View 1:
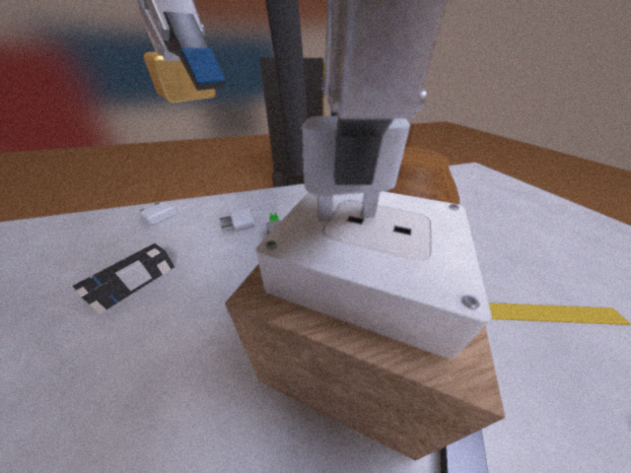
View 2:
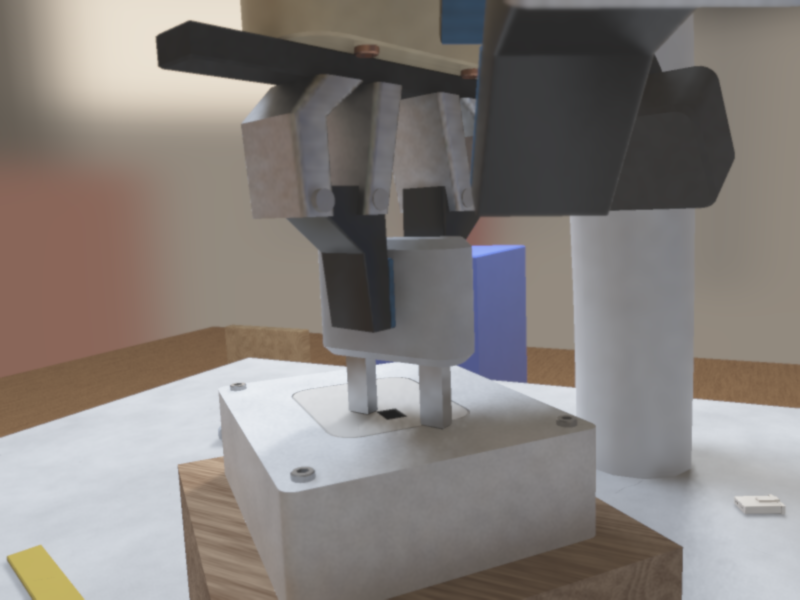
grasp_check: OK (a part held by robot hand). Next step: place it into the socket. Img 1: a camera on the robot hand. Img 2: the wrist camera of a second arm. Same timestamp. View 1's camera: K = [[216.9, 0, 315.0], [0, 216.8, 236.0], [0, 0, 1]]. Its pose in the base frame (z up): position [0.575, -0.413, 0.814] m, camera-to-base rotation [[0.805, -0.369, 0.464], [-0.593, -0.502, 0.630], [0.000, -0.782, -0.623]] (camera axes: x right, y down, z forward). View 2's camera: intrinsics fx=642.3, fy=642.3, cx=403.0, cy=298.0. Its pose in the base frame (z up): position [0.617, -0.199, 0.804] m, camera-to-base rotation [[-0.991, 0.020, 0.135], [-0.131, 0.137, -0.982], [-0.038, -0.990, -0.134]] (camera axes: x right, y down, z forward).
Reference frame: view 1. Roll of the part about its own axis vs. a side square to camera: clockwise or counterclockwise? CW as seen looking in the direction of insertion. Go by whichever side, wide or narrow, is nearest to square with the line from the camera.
counterclockwise
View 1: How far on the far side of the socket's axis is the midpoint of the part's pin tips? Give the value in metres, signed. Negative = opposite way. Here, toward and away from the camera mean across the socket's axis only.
0.0022
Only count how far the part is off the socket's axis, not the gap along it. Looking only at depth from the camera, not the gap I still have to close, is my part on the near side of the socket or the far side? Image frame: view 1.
It's on the far side.
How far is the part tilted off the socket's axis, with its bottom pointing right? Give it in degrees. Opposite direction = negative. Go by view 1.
0
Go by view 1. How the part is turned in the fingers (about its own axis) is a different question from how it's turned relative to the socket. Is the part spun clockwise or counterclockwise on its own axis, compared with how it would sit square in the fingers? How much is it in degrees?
counterclockwise, 8°
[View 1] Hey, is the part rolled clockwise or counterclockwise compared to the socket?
counterclockwise
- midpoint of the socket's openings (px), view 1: (378, 224)
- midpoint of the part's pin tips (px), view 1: (346, 217)
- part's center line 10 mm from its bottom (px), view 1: (348, 199)
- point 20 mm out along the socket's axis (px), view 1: (386, 185)
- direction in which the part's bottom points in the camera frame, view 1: [0.00, 0.78, 0.62]
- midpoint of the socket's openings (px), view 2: (375, 402)
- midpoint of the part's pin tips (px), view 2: (398, 418)
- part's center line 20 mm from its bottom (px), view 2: (395, 338)
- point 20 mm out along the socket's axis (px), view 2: (372, 329)
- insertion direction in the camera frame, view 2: [0.04, 0.99, 0.13]
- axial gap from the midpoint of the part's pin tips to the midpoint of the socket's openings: 0.0001 m
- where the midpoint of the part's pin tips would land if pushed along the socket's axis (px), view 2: (398, 419)
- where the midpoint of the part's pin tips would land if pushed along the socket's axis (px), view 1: (346, 217)
